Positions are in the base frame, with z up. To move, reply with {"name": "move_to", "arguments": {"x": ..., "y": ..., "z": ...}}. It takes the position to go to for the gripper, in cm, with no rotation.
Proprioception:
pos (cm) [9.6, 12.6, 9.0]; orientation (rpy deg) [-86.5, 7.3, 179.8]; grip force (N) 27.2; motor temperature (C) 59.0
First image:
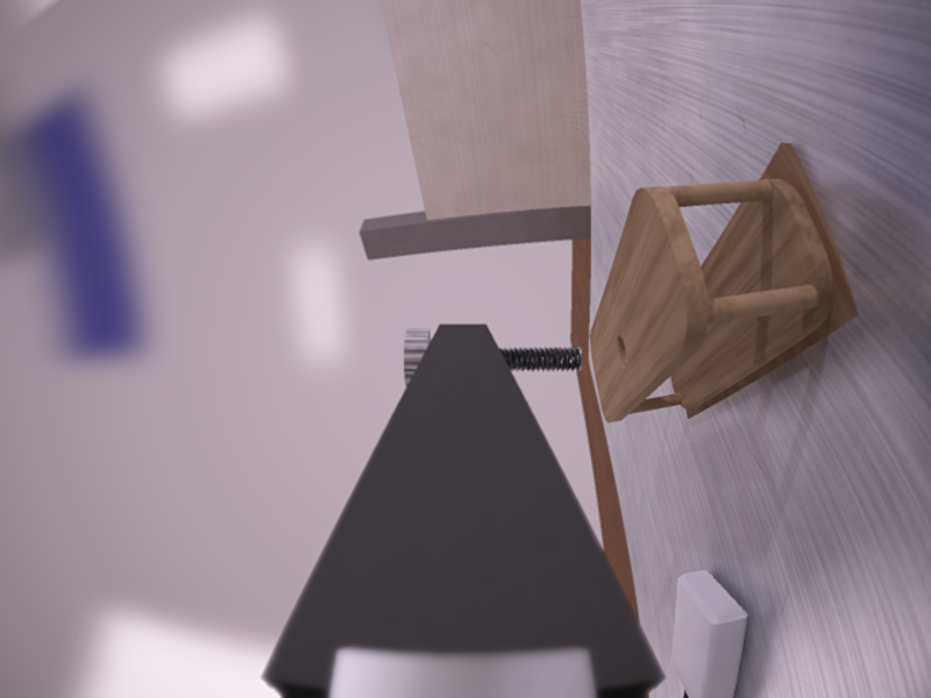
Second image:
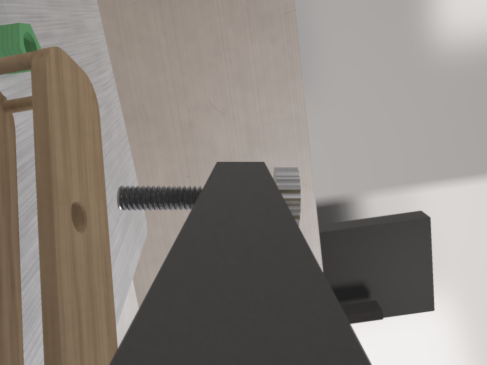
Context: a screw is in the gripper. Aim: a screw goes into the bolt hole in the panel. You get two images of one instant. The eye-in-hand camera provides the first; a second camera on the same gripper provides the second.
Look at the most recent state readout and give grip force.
27.2 N
